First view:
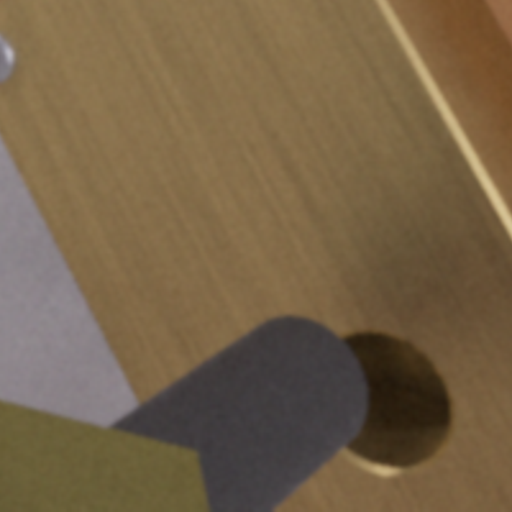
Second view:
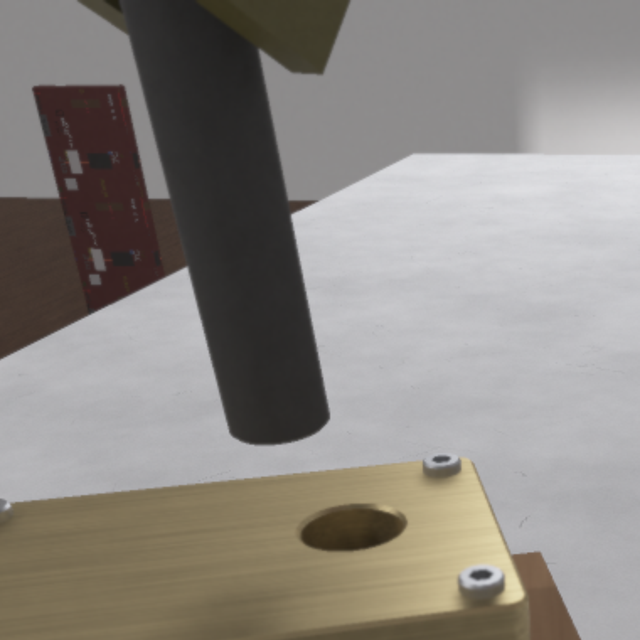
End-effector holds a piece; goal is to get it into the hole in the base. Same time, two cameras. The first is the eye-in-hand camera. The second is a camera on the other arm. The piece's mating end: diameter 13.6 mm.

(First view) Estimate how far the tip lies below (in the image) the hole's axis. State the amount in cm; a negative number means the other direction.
-0.74

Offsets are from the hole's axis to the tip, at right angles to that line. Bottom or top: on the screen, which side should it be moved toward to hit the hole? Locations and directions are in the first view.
bottom

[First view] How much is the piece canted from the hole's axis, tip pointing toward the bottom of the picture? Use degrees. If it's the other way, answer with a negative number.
2

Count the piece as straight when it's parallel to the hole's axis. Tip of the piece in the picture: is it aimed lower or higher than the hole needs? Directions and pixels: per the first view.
lower

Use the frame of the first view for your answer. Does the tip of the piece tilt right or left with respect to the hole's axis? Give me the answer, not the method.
right

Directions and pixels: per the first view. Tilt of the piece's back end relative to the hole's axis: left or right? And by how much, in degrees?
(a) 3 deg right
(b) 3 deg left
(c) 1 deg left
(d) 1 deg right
b

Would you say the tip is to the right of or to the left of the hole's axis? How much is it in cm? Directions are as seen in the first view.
0.25 cm left
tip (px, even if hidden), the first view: [304, 382]
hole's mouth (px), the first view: [379, 402]
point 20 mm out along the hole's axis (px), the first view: [307, 482]
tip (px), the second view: [281, 427]
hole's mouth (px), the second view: [351, 526]
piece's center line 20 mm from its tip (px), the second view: [247, 276]
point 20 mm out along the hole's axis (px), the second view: [333, 390]
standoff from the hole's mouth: 1.49 cm
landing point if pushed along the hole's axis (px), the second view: [297, 526]
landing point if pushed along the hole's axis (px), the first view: [358, 329]

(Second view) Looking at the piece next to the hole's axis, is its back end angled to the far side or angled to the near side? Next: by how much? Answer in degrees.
1 deg to the near side

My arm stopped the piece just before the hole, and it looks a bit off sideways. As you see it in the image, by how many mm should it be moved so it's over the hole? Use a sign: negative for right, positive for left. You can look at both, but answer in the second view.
-7.5 mm
